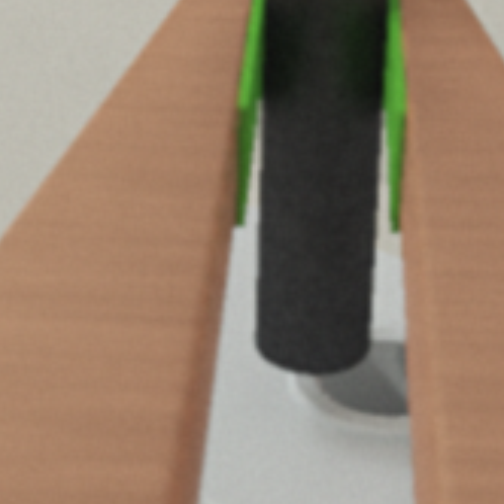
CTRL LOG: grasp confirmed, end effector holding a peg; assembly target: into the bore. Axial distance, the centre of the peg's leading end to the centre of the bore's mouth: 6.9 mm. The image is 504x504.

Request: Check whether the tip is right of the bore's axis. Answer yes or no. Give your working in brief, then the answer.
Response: Tip at (312, 341), bore at (386, 370)
Gap along the axis ≈ 6.9 mm
Pushed straight in, it lands at (310, 391)
Its miss has a component of 74.6 px left
Scale that way ≈ 8.49 px/mm
Offset = 74.6 / 8.49 = 8.8 mm
So: no
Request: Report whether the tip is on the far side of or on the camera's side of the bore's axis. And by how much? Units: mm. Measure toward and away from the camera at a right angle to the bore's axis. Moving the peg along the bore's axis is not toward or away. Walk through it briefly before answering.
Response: Tip at (312, 341), bore at (386, 370)
Gap along the axis ≈ 6.9 mm
Pushed straight in, it lands at (310, 391)
Its miss has a component of 25.6 px towards the camera
Scale that way ≈ 5.05 px/mm
Offset = 25.6 / 5.05 = 5.1 mm
So: 5.1 mm to the camera's side
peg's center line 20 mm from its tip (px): (319, 186)
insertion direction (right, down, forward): [-0.04, 0.94, 0.33]
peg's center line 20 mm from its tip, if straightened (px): (319, 186)
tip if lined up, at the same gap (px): (389, 320)
